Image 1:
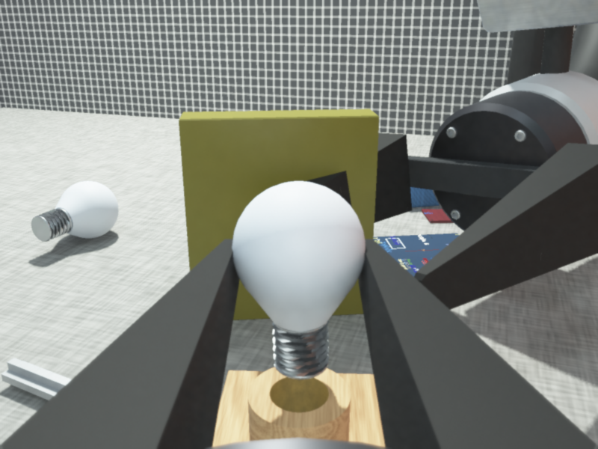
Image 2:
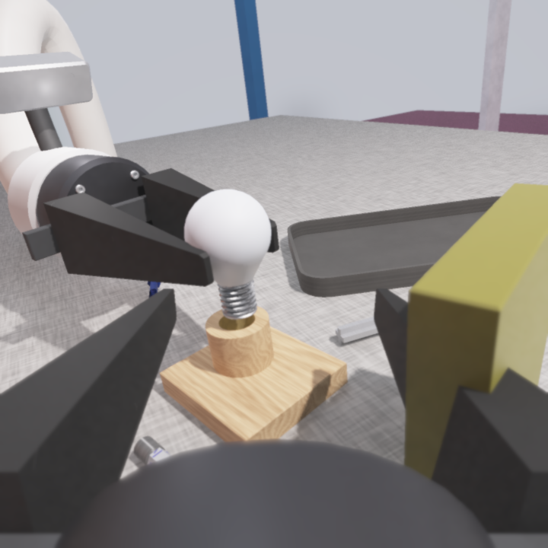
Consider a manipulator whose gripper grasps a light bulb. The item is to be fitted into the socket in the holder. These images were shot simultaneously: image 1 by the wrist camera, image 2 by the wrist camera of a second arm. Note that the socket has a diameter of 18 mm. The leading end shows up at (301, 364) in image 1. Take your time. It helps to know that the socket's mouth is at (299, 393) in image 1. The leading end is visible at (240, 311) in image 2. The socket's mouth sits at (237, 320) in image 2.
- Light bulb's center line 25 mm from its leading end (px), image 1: (299, 291)
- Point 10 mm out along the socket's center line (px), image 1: (299, 364)
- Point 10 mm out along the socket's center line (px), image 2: (233, 302)
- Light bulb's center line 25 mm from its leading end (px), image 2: (232, 262)
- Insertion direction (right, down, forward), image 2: [0.11, 0.89, 0.43]
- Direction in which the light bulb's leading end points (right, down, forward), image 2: [0.10, 0.90, 0.41]
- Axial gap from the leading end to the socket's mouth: 7.1 mm
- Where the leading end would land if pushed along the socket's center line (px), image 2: (242, 324)
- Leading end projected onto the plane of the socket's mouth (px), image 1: (301, 383)
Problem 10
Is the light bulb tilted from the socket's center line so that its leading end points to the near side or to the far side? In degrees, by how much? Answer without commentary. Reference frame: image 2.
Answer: 1° to the near side
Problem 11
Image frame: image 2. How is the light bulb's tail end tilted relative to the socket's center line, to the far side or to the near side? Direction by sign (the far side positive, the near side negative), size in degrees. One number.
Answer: +1
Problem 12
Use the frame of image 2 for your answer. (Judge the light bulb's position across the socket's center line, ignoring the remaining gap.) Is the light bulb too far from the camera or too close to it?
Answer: Too close to the camera, by 4.1 mm.
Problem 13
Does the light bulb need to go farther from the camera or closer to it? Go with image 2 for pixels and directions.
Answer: Farther from the camera, by 4.1 mm.
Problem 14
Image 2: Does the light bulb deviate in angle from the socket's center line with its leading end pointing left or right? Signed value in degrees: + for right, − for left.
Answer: -1
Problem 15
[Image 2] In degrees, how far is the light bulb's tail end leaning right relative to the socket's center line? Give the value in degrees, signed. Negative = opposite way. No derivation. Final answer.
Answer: +1
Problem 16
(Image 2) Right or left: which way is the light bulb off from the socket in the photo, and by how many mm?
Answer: Right, 2.2 mm
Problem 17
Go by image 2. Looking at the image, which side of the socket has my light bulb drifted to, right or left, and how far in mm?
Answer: Right, 2.2 mm
